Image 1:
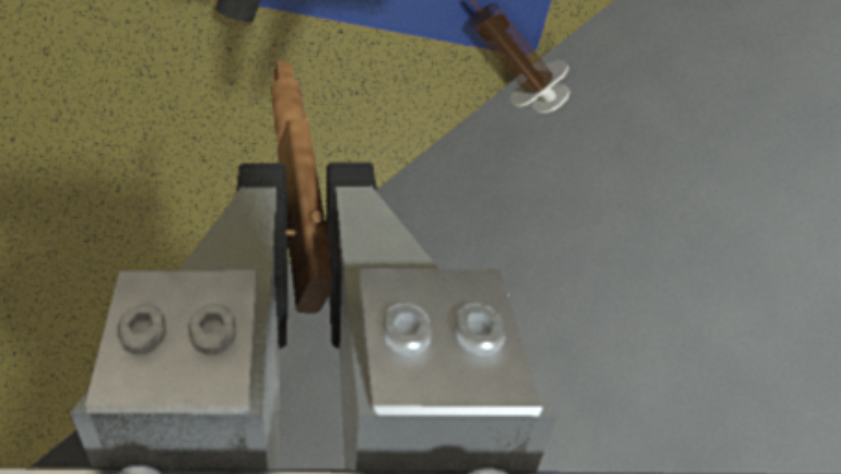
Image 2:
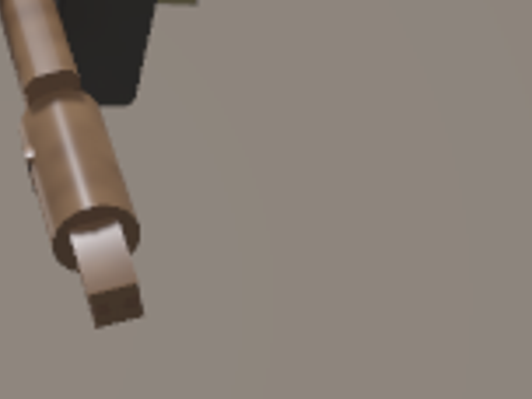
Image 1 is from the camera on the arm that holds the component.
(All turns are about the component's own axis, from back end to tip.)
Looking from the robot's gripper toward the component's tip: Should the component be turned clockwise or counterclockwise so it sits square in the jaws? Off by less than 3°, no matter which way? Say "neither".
Counterclockwise
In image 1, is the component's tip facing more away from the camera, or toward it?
Away
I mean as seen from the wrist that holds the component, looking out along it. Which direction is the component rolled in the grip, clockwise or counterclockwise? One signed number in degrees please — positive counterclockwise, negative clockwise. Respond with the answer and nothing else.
-17
